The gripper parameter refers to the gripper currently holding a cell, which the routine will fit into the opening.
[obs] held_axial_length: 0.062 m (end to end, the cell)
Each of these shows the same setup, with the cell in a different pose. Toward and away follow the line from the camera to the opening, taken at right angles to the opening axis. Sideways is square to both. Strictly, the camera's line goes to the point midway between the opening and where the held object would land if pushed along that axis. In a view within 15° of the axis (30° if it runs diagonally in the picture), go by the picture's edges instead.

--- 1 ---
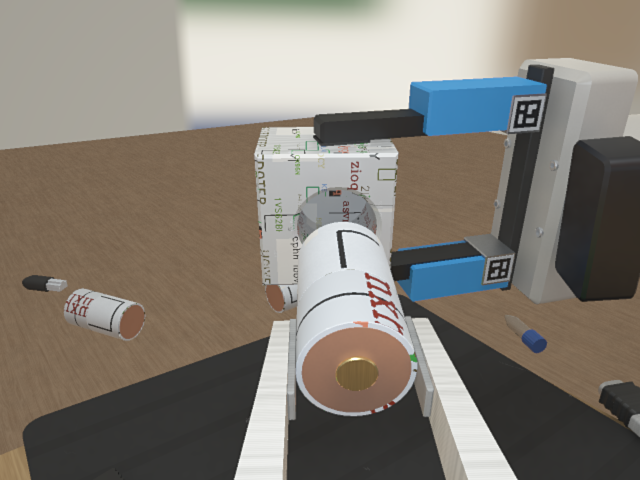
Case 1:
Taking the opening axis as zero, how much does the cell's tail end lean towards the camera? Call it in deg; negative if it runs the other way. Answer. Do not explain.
0.0
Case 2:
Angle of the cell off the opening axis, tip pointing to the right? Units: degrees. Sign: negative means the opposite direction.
0.0
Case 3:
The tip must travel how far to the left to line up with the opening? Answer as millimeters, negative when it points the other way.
0.0
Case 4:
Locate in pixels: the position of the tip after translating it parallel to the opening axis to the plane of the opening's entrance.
[337, 229]
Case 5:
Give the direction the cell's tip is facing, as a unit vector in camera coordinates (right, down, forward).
[-0.03, -0.45, 0.89]

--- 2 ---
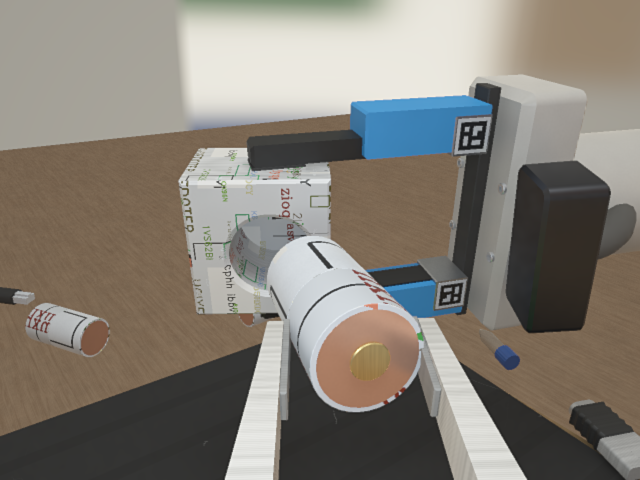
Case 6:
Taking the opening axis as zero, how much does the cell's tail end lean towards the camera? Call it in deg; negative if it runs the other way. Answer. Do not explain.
9.7
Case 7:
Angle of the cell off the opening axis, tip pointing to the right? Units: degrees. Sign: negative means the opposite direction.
-14.1
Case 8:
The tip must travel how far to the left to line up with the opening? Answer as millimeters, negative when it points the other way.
15.4
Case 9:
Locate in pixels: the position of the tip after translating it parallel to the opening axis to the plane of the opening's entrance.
[309, 257]
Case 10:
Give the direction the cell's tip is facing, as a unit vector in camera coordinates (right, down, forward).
[-0.28, -0.30, 0.91]

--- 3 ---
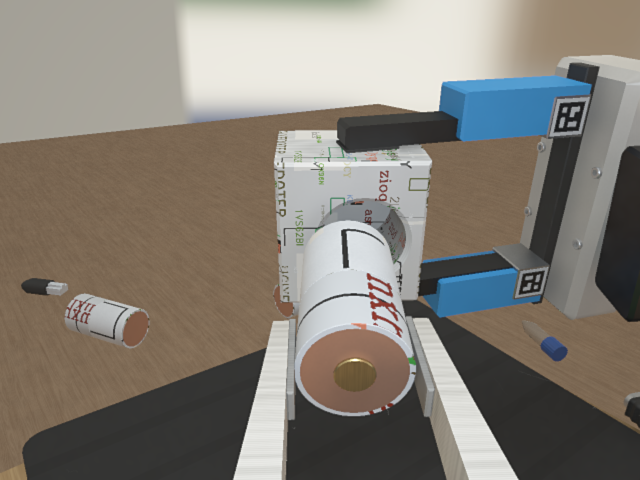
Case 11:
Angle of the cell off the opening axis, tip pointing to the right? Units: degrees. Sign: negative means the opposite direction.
2.4
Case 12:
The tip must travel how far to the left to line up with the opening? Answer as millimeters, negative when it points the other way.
-7.2
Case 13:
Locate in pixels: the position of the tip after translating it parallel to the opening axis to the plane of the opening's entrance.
[345, 248]
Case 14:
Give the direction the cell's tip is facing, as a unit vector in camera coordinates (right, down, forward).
[0.01, -0.47, 0.88]

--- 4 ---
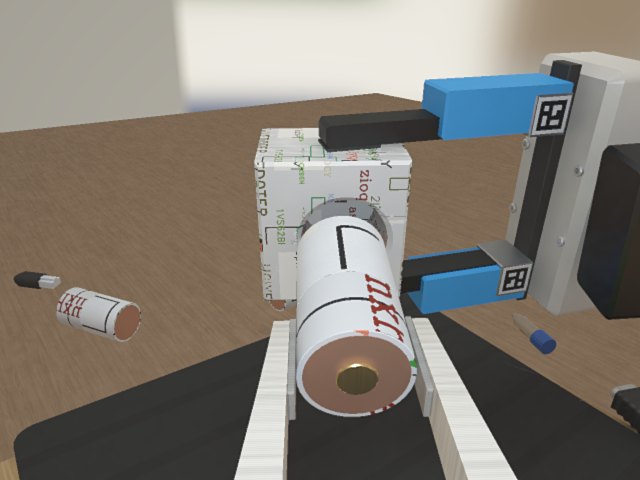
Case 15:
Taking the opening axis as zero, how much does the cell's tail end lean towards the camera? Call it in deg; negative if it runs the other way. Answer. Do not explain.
-2.7
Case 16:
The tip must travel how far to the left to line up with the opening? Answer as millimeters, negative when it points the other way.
-2.0
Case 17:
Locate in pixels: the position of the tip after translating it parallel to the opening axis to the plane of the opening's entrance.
[339, 240]
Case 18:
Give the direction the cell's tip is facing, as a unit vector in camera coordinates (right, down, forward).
[-0.03, -0.52, 0.85]

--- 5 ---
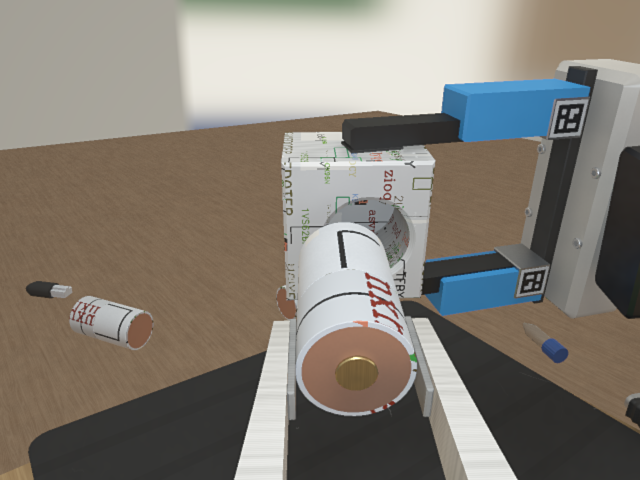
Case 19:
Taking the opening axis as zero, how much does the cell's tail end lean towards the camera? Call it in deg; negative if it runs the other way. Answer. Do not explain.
0.4
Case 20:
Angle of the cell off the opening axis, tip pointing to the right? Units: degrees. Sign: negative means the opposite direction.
0.3
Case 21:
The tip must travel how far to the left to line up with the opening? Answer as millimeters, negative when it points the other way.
-11.1
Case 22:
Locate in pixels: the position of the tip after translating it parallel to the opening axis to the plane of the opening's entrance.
[340, 245]
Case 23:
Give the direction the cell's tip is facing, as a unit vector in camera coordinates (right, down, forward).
[-0.02, -0.45, 0.89]

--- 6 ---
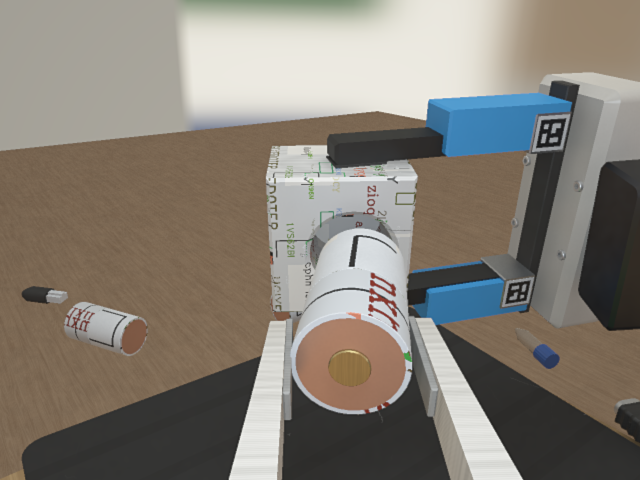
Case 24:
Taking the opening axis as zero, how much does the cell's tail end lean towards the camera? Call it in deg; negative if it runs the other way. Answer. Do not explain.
6.1
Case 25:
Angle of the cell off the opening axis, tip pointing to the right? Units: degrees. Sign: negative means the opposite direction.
7.6
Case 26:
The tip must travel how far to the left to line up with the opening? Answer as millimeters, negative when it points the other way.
2.3
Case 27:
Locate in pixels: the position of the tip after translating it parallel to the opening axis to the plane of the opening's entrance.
[357, 251]
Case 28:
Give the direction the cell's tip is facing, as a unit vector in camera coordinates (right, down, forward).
[0.12, -0.38, 0.92]

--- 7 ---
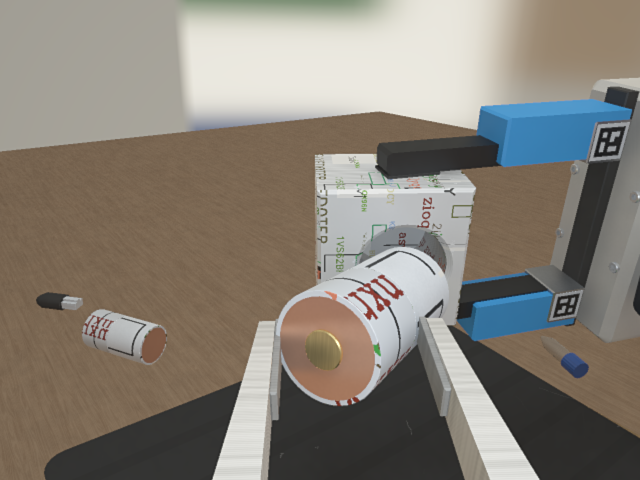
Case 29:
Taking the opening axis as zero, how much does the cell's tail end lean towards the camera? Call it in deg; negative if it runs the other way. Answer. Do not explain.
25.5
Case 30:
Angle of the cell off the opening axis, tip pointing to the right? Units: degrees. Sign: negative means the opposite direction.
24.8
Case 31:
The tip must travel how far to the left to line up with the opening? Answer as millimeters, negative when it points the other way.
-1.6
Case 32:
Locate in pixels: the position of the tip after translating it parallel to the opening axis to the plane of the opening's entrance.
[401, 276]
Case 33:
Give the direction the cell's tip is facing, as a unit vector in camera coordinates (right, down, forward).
[0.51, -0.18, 0.84]

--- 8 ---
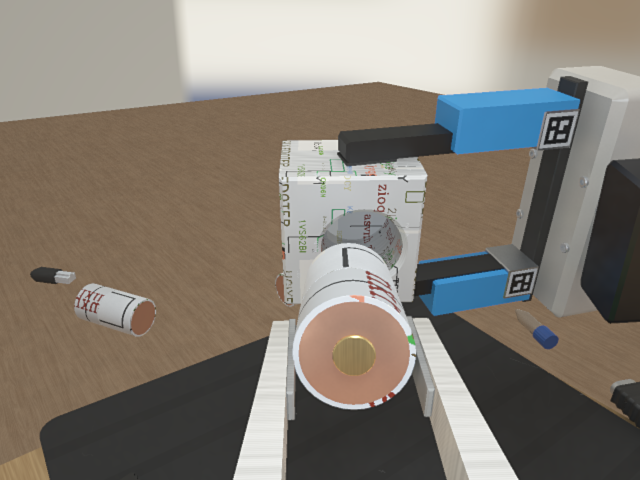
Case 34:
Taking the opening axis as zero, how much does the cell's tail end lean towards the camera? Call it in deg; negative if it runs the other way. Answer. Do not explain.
17.8
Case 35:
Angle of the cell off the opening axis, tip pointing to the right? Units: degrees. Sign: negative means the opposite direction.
0.3
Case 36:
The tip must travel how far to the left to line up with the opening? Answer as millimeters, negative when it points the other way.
-7.7
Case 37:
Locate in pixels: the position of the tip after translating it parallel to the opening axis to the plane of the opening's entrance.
[344, 256]
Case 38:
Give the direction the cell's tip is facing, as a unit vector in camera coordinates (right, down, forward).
[0.03, -0.22, 0.98]
